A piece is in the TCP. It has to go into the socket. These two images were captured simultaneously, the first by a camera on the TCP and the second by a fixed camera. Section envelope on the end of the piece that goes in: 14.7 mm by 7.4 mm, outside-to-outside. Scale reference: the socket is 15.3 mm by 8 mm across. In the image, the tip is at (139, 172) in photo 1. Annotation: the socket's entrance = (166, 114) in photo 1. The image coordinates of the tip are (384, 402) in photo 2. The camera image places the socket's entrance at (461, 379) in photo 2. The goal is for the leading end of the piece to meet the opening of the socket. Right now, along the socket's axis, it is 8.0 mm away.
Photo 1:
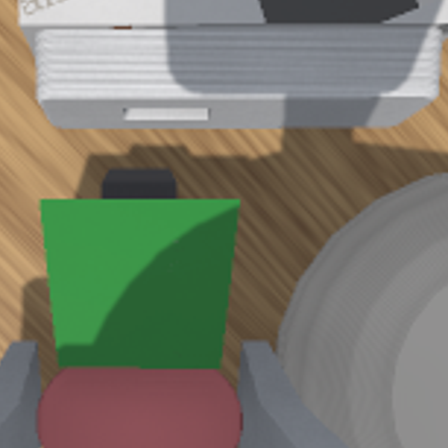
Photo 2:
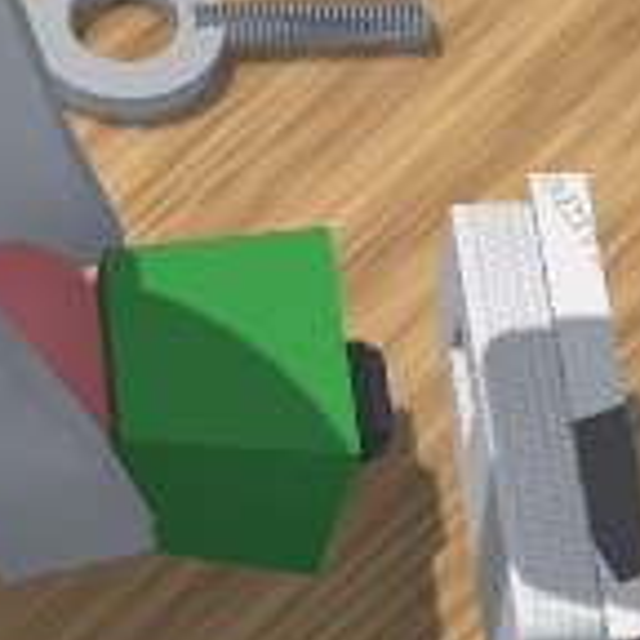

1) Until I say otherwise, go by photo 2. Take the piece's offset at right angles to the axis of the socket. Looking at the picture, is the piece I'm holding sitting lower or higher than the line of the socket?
lower
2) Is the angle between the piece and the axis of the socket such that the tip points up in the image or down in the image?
Down
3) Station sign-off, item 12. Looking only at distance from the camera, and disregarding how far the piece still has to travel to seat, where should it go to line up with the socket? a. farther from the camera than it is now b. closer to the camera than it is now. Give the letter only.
b
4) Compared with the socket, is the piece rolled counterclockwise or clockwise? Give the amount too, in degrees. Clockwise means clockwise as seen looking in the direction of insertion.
Clockwise, 1°
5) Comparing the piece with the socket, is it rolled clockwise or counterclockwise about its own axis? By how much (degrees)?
Clockwise, 1°
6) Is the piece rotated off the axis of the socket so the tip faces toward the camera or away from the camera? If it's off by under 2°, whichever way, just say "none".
Away
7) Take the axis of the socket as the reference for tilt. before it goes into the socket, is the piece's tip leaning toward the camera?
no
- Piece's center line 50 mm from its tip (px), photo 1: (139, 423)
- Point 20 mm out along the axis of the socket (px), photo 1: (166, 229)
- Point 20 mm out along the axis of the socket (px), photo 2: (307, 382)
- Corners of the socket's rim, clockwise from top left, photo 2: (458, 312), (473, 411), (465, 446), (450, 348)
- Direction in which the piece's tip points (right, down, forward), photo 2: [0.99, 0.03, 0.10]
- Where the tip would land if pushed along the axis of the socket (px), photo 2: (444, 401)
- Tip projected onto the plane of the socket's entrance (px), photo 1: (139, 130)
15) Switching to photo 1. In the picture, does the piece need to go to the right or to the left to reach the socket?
It needs to go to the right.
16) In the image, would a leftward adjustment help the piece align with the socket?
No
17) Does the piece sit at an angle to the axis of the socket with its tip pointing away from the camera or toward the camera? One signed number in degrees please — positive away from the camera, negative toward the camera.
5
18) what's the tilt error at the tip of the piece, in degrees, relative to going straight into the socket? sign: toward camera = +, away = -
-5°
